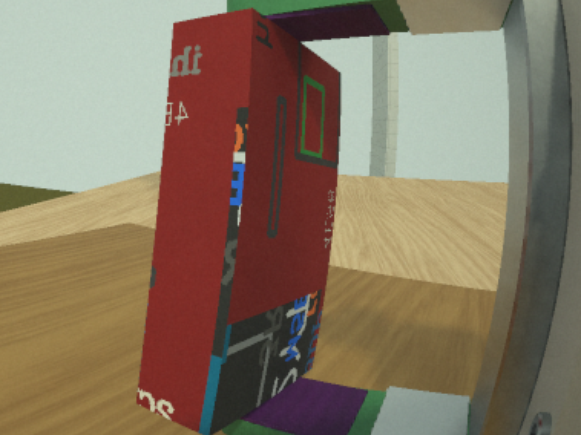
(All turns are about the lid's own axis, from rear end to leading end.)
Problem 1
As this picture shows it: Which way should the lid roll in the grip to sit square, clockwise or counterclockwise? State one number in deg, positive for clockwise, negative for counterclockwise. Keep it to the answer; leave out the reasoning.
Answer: -7.6
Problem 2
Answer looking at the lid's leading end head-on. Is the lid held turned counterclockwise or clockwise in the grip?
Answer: counterclockwise
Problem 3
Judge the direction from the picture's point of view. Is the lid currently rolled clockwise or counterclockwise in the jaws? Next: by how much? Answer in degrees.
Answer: clockwise, 7.6°
